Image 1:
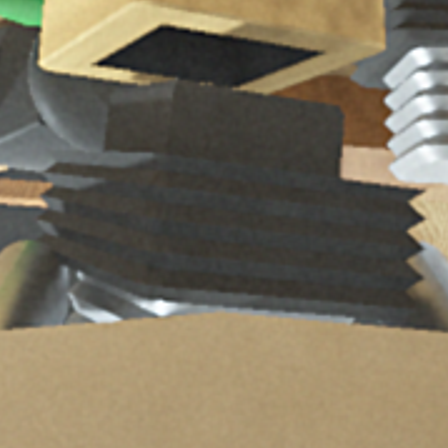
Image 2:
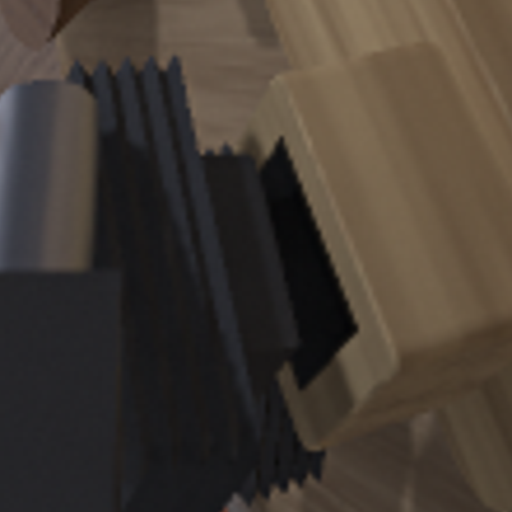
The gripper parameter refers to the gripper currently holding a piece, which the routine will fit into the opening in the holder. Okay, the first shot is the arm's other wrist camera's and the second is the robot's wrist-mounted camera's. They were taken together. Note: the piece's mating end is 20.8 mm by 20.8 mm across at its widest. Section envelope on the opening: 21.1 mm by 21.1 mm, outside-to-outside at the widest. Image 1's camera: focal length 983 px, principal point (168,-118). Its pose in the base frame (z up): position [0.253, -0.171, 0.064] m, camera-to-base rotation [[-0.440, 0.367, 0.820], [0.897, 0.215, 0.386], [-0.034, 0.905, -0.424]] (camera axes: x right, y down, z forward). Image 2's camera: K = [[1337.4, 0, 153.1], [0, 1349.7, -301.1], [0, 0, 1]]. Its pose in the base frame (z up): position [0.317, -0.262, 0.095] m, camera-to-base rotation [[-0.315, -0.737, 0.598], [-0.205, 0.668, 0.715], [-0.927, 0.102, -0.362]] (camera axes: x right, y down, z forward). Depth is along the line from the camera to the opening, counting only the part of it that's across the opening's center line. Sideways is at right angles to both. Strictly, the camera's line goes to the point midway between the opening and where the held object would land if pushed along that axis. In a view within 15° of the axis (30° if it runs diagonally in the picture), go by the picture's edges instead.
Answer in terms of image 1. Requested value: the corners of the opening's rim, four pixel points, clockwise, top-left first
(88,65), (162,23), (327,52), (236,88)
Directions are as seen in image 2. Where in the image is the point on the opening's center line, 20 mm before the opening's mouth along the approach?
(122,314)
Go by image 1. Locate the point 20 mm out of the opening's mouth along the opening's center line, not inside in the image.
(200,236)
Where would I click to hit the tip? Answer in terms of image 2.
(252,286)
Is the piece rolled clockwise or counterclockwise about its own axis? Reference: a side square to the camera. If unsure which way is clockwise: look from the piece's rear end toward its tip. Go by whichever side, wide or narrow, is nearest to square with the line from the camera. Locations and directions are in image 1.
clockwise
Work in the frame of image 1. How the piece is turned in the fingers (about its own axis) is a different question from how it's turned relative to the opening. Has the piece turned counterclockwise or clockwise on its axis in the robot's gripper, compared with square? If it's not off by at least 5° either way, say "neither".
clockwise
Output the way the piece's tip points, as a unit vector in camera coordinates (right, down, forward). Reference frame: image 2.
[0.96, 0.02, 0.27]
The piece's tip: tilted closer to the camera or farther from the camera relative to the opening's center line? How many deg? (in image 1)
closer, 8°
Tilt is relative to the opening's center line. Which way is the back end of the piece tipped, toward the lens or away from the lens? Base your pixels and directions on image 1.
Away from the lens
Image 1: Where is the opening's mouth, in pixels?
(203,59)
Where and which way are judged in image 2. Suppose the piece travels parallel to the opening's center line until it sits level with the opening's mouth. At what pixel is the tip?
(286,276)
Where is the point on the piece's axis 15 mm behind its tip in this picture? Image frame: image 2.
(121,299)
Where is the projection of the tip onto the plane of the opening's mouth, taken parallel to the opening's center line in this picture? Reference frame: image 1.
(222,61)
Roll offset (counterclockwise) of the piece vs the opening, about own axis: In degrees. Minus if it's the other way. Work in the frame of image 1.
4
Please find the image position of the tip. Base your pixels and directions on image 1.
(222,96)
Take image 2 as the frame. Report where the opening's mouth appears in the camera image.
(291,265)
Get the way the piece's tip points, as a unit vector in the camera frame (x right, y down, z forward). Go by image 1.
[0.12, -0.95, 0.30]
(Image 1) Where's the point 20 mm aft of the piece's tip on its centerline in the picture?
(204,277)
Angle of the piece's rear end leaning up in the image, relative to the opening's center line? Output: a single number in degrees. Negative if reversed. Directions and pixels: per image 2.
9
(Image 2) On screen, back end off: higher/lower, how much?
Higher, 9°
